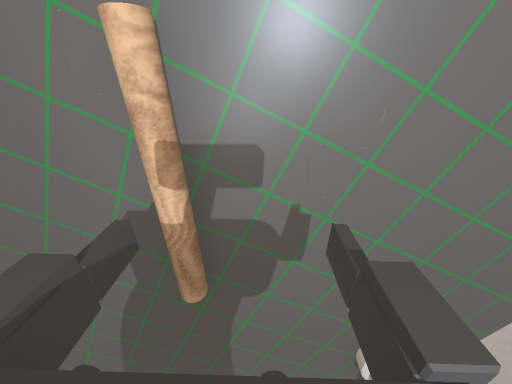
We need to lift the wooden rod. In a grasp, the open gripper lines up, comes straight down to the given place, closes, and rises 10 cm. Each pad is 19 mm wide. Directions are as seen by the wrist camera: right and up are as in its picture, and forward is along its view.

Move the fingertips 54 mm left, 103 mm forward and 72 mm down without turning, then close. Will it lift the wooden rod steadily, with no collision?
Yes

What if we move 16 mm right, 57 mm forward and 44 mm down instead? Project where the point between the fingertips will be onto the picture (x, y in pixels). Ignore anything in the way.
[260, 277]

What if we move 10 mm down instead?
[231, 255]

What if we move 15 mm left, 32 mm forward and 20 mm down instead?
[213, 256]

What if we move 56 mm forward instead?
[239, 221]
